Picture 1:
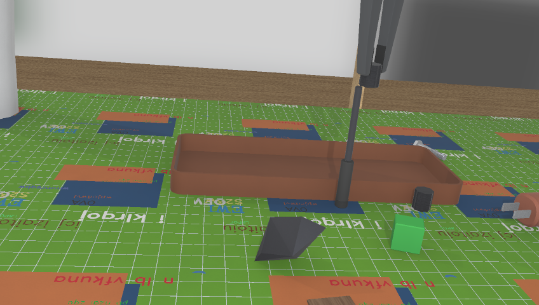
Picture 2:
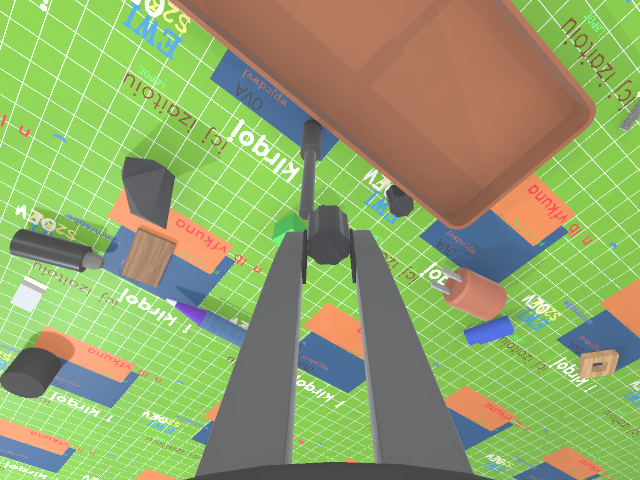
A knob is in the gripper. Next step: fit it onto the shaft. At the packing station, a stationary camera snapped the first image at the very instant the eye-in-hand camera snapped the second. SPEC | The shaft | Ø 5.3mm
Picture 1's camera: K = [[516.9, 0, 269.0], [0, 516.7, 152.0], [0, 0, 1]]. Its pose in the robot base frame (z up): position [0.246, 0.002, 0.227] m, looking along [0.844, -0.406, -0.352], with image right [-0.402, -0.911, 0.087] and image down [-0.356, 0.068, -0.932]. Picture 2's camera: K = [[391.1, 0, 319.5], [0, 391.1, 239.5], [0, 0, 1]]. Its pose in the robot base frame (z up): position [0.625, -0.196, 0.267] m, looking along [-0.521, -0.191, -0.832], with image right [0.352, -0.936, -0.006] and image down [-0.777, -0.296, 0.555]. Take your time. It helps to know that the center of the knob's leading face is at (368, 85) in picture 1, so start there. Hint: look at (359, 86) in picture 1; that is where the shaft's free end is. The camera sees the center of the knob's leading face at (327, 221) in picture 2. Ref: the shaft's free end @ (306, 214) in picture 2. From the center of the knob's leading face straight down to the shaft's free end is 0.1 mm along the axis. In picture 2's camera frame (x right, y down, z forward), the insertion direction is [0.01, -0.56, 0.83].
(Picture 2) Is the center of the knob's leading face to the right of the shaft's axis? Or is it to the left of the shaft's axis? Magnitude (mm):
Right, 7.9 mm

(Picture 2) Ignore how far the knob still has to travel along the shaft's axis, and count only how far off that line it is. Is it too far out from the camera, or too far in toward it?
Too far out from the camera, 2.7 mm.

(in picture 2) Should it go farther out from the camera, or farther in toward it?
Farther in toward the camera, 2.7 mm.

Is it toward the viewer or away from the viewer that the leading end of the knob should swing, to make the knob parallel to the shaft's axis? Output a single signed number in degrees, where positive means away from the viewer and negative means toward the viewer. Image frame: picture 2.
0
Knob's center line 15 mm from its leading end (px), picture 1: (371, 65)
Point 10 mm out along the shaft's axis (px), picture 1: (361, 72)
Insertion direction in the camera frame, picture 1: [-0.09, 0.93, 0.35]
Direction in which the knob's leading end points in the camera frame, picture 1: [-0.09, 0.93, 0.35]
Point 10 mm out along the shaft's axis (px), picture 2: (305, 229)
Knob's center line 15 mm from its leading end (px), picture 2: (328, 245)
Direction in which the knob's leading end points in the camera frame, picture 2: [0.01, -0.56, 0.83]
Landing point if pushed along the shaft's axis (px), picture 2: (327, 221)
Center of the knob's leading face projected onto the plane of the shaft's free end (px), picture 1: (368, 85)

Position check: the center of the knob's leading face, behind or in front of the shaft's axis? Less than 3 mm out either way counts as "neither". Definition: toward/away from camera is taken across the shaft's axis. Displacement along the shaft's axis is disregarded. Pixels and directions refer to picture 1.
Behind

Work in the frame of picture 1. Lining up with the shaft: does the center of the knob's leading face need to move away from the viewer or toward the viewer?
Toward
